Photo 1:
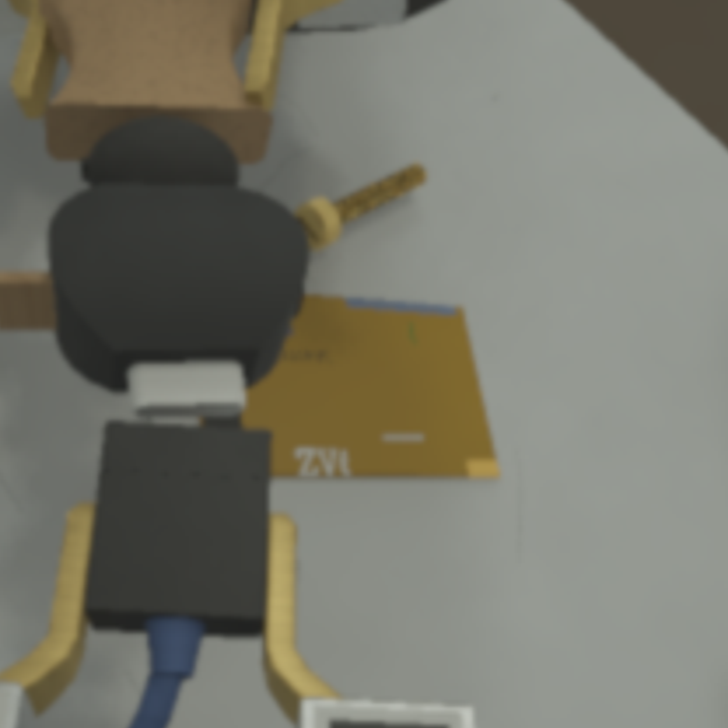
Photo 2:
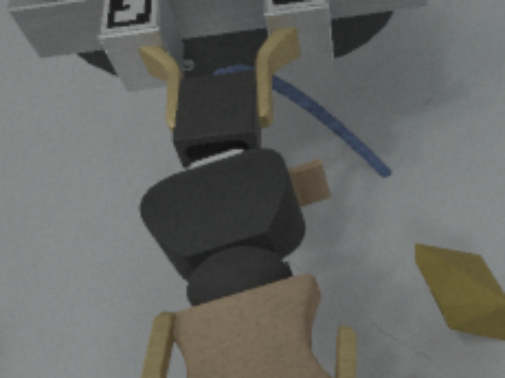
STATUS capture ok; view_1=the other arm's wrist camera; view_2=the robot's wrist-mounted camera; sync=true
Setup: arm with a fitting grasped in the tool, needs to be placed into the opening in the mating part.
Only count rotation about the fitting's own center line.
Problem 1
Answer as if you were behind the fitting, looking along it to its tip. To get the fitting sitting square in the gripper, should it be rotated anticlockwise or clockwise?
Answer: Clockwise
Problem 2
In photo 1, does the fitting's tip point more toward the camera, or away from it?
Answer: Toward
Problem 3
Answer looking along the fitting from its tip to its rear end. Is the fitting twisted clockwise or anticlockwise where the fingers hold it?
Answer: Clockwise
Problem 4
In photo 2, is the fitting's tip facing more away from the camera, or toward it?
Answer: Away
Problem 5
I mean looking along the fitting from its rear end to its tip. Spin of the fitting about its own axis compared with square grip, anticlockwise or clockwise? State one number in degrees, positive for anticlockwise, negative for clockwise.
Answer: 17.2
